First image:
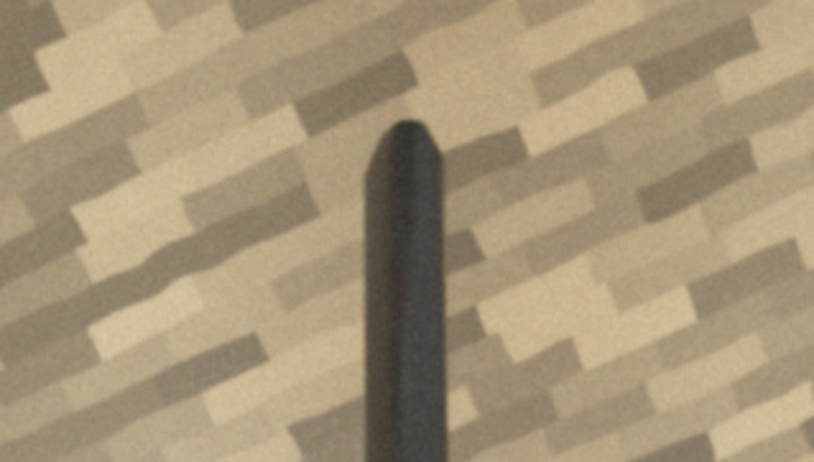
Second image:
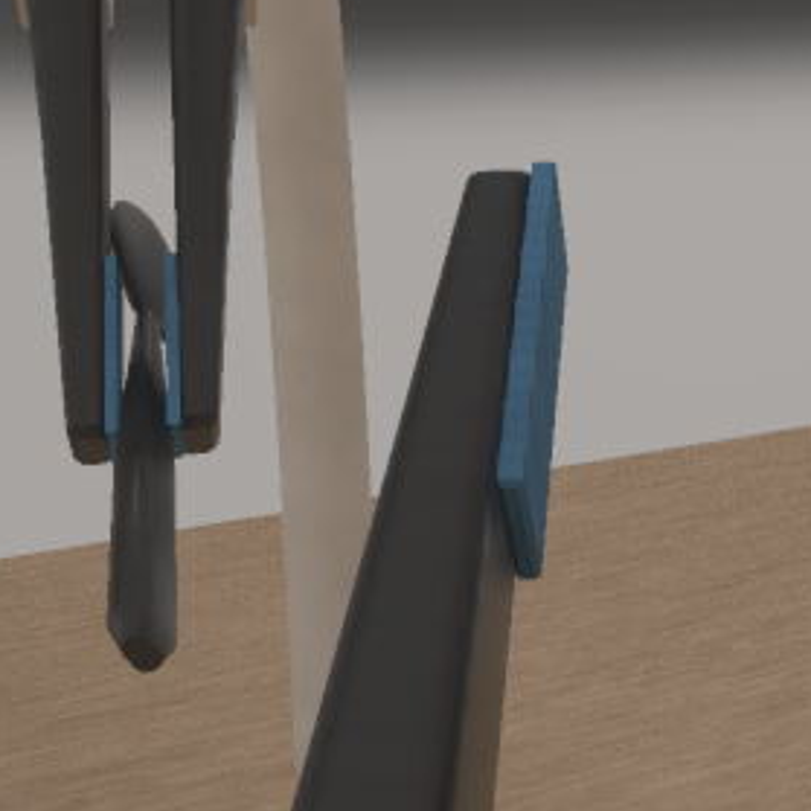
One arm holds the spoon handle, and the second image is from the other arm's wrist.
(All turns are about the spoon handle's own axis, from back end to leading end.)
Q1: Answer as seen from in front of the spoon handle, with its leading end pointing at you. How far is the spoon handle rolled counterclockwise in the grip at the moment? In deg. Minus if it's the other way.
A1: 27
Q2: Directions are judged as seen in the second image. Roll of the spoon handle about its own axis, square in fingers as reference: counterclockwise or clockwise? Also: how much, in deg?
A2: 27 deg counterclockwise
